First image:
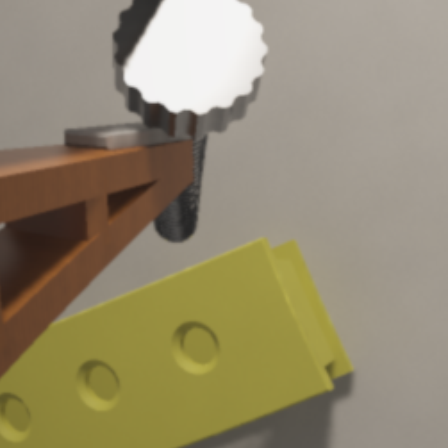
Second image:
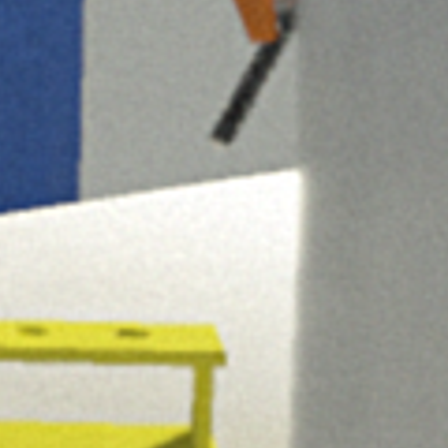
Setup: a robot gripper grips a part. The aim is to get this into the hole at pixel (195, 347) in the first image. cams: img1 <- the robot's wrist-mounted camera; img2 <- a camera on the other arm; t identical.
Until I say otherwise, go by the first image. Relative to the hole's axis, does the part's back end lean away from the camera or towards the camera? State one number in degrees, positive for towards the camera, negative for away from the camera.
25.0
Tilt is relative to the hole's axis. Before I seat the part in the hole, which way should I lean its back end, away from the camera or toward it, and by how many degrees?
Away from the camera, by 25.0 degrees.
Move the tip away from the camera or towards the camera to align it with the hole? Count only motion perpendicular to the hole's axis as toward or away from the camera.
away
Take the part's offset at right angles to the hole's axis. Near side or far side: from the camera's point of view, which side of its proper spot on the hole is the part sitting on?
Near side
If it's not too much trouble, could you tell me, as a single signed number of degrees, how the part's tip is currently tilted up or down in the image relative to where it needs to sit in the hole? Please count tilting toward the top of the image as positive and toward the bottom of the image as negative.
-18.9°
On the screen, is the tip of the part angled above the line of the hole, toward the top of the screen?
No
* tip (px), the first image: (175,222)
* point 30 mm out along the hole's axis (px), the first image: (127,368)
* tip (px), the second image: (218,145)
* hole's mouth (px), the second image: (129,333)
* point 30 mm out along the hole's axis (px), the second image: (133,193)
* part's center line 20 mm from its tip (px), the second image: (259,70)
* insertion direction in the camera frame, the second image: [-0.02, 0.98, 0.18]
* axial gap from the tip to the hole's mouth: 39.9 mm
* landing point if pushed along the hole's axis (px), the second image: (211,322)
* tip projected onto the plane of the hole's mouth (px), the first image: (255,231)
